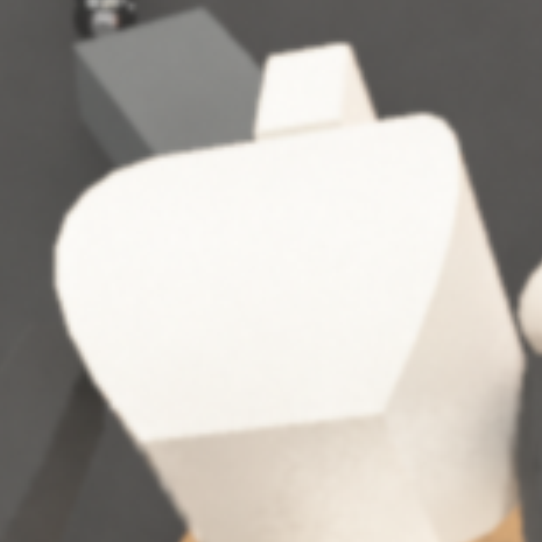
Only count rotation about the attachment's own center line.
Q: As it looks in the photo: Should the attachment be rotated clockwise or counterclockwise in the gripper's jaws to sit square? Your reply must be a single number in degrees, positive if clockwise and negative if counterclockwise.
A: 17
